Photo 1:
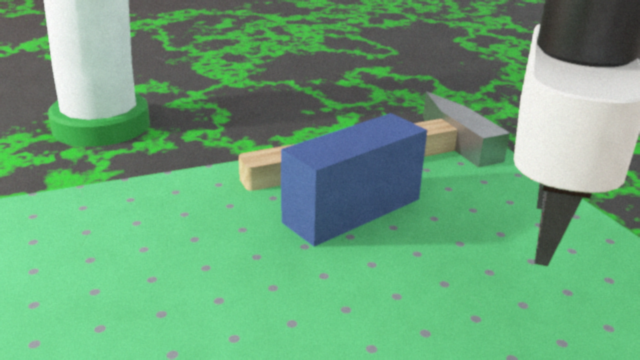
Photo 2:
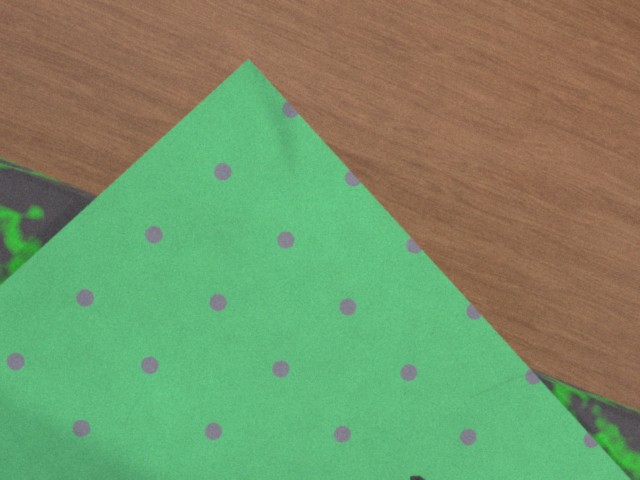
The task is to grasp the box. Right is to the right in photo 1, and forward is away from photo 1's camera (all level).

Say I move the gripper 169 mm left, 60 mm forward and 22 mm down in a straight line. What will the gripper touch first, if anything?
The box
